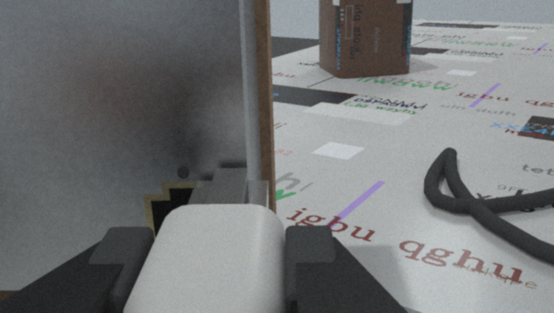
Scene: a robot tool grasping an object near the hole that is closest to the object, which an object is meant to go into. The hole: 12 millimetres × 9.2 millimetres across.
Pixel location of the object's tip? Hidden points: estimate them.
[233, 198]
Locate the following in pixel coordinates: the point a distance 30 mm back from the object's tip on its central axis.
[210, 310]
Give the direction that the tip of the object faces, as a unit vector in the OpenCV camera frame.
[0.01, -0.34, 0.94]
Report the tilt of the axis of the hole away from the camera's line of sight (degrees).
29°
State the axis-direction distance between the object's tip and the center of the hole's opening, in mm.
2 mm
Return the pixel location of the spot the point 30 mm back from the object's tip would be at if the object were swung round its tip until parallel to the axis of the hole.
[210, 310]
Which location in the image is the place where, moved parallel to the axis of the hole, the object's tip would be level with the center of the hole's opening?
[234, 194]
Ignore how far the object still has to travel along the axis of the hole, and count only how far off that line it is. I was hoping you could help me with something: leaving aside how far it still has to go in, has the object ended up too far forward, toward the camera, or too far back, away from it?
forward
